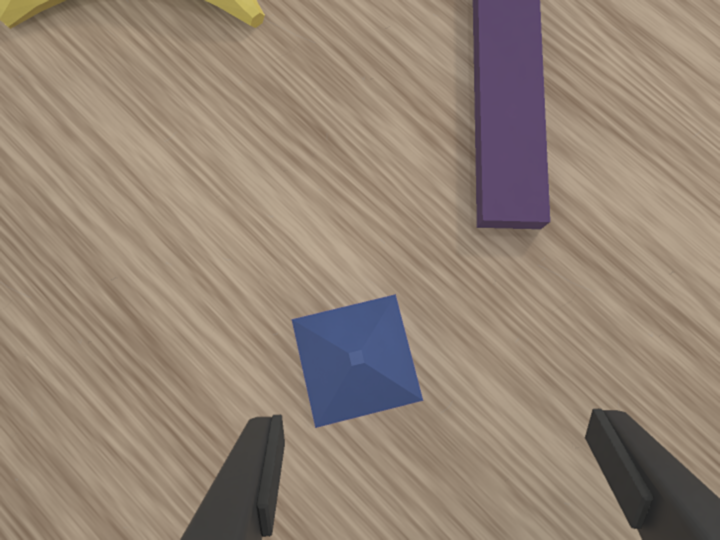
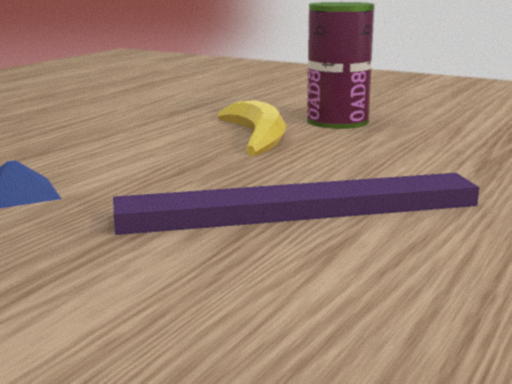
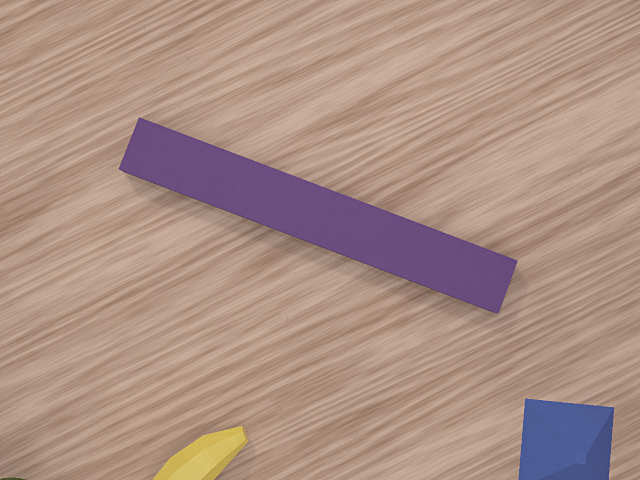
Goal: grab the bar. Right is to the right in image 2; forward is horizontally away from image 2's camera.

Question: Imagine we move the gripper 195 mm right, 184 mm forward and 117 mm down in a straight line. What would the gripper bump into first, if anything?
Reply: Nothing
